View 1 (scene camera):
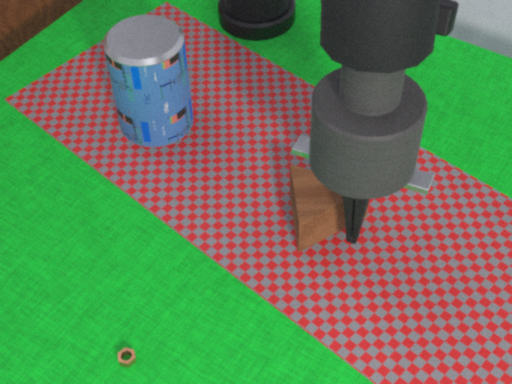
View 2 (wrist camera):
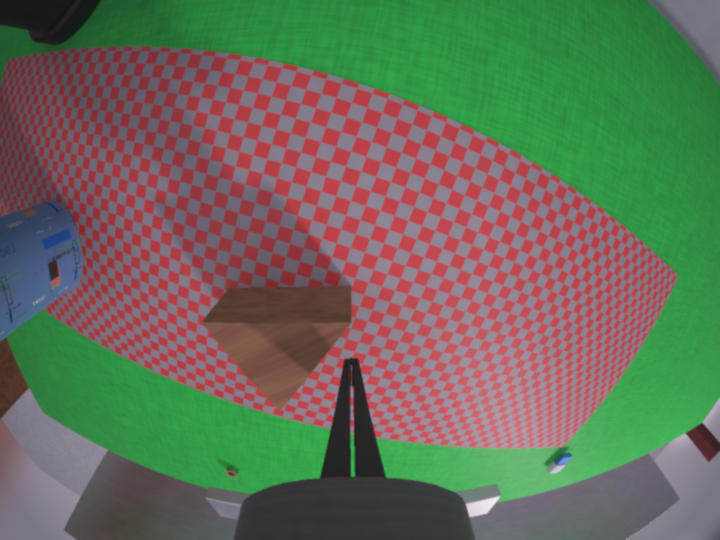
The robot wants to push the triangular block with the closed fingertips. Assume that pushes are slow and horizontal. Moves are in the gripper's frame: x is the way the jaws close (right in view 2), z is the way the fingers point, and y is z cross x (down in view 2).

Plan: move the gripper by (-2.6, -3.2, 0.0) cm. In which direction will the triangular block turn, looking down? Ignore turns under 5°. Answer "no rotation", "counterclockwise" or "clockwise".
counterclockwise
